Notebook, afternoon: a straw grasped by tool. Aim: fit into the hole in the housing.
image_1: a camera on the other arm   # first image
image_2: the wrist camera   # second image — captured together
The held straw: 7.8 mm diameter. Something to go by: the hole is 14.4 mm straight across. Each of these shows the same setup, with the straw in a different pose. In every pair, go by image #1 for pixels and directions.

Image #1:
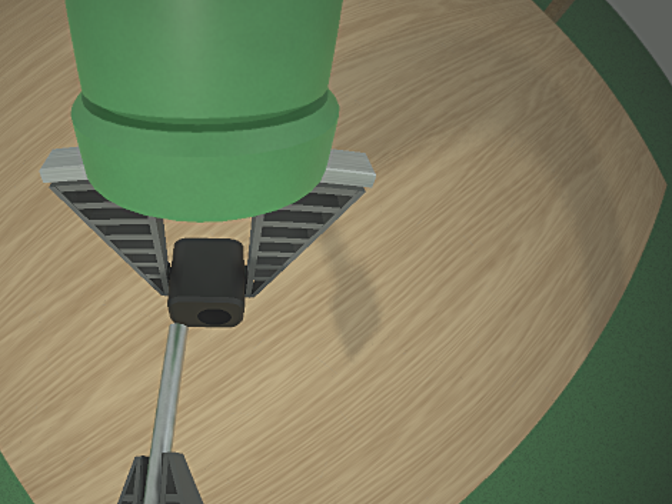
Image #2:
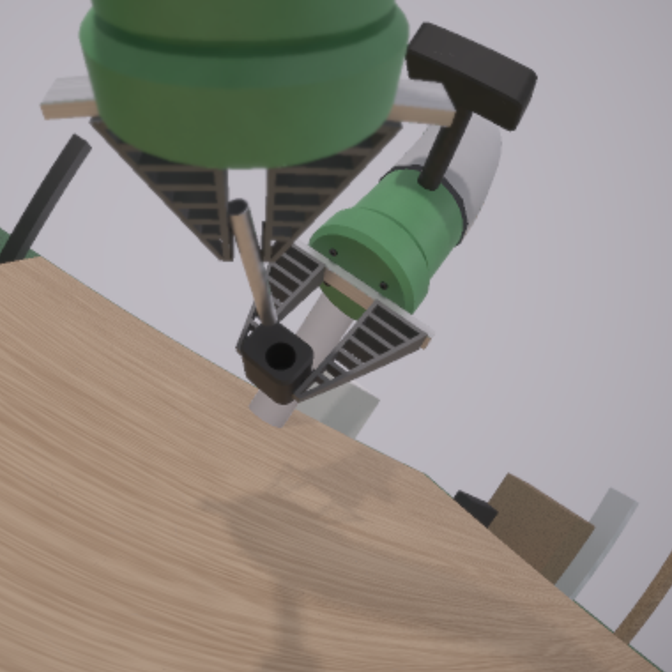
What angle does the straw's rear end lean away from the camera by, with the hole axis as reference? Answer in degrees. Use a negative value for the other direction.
+4
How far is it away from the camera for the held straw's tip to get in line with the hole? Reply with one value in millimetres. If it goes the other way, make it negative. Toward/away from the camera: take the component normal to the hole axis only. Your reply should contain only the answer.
+7

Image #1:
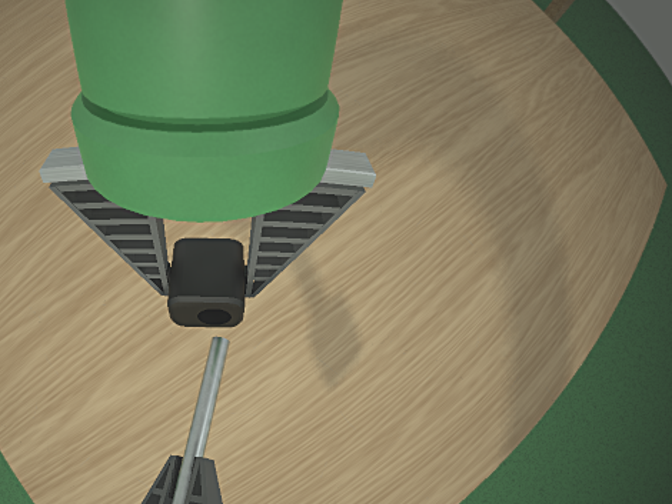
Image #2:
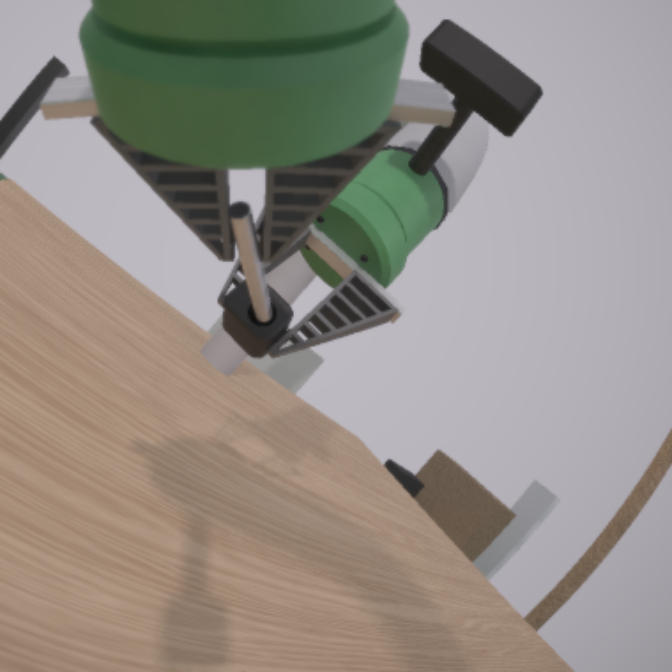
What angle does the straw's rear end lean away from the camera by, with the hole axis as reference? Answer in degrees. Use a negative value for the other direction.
+6
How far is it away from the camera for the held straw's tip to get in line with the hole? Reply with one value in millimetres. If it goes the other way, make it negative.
-3

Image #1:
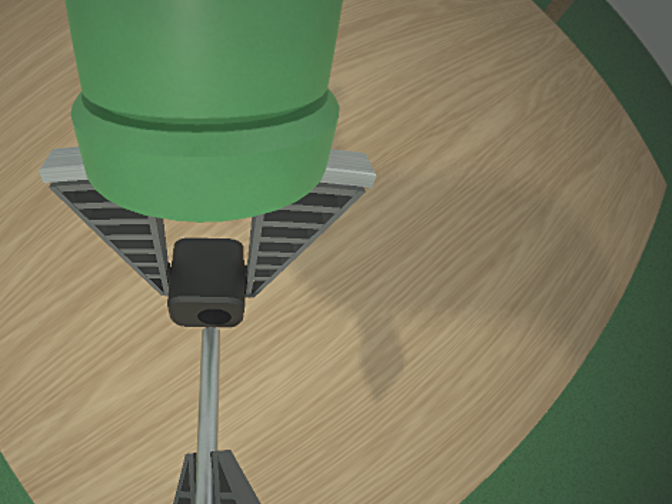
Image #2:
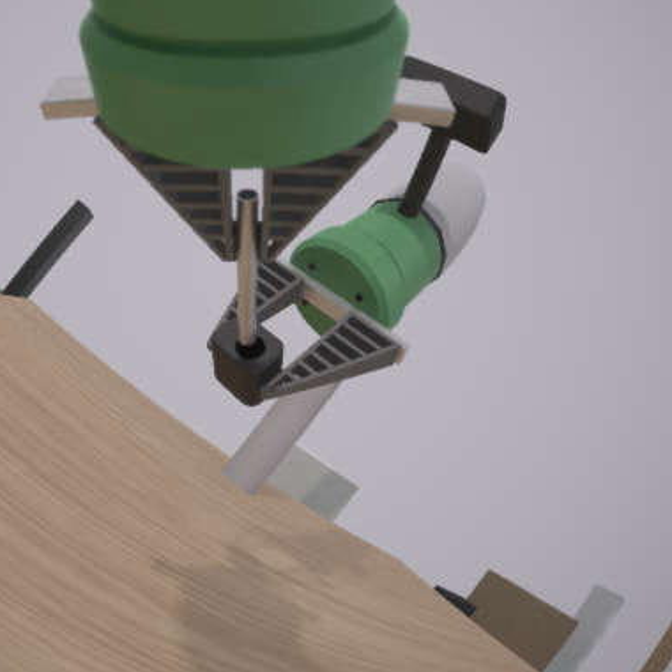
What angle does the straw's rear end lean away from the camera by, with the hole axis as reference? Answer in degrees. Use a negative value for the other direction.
0
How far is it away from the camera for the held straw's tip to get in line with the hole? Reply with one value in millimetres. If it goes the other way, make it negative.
-1

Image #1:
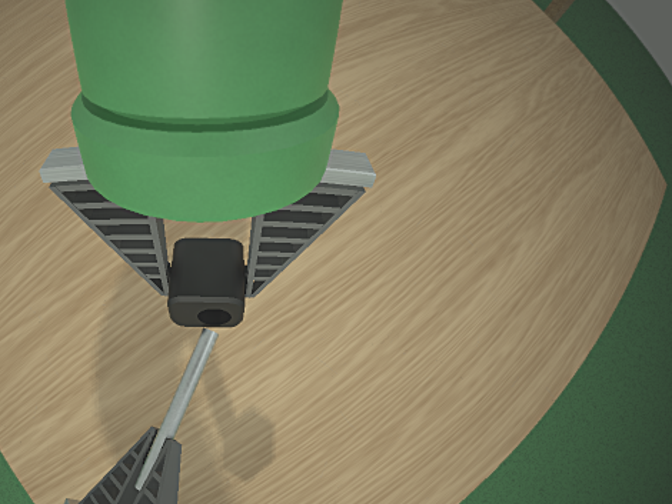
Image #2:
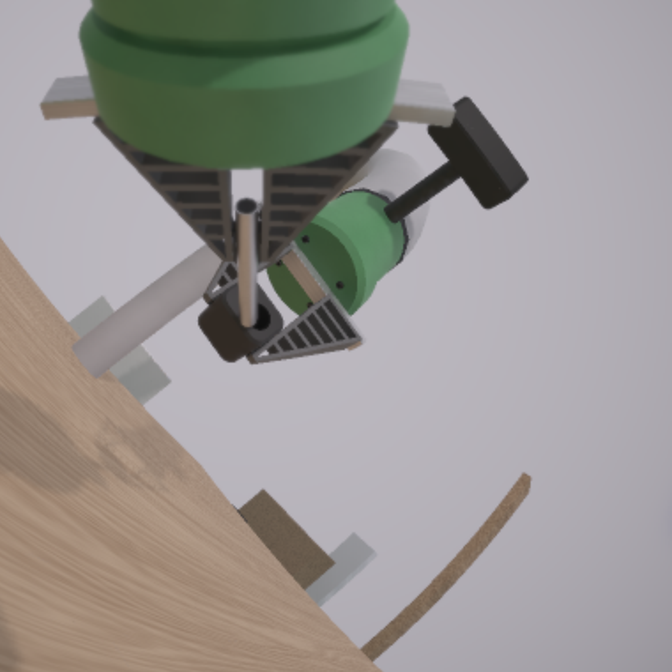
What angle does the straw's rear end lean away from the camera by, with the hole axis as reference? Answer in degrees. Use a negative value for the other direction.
+19
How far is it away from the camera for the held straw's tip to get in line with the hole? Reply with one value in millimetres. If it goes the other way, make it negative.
-8

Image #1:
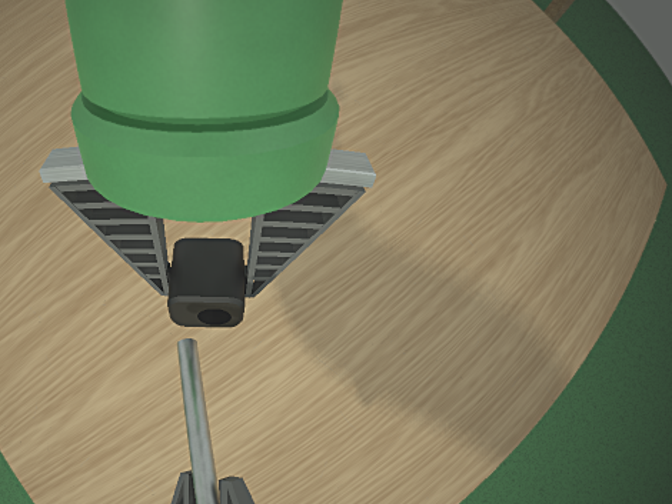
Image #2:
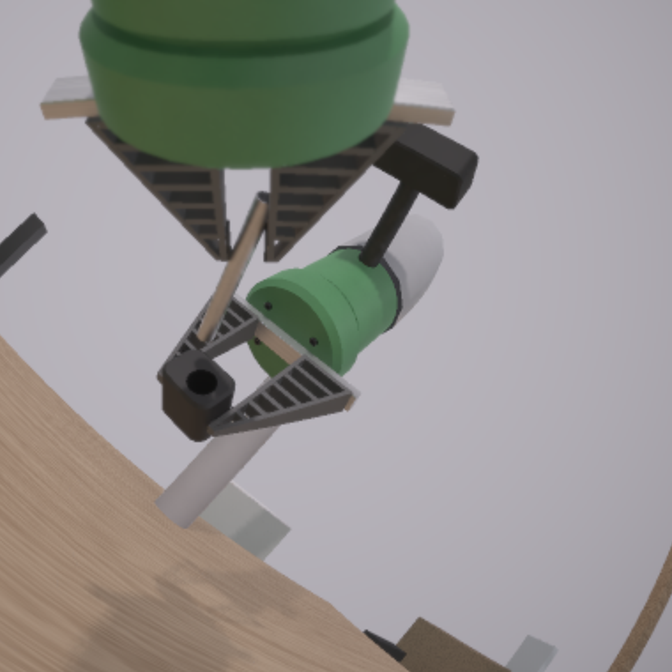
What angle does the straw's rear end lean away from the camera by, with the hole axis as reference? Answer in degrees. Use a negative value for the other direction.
-6
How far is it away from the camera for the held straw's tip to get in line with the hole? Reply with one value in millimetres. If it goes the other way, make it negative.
+9

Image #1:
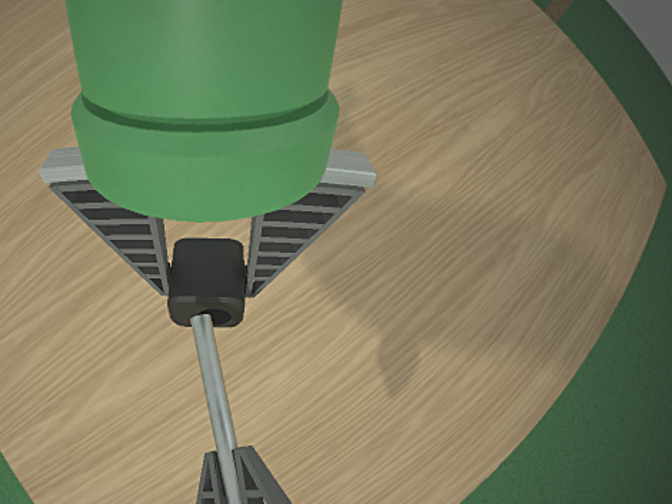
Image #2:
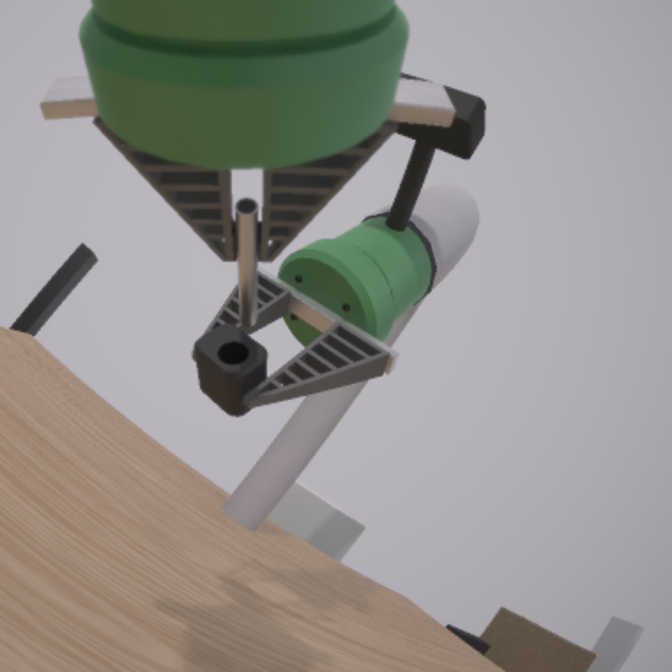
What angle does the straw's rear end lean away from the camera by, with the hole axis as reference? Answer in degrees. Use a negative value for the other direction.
+12
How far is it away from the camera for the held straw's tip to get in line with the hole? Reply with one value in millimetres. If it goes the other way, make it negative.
+14
